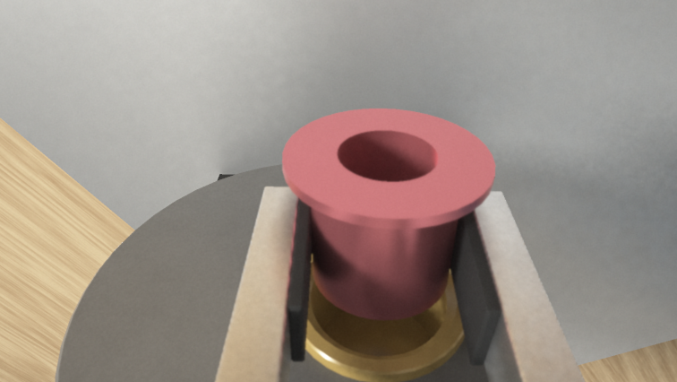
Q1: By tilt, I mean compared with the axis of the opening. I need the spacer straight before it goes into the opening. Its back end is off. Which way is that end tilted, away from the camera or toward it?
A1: Away from the camera.
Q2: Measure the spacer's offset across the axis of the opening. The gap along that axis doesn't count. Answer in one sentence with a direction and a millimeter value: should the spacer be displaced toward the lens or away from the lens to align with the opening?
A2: It should be displaced 1 mm toward the lens.
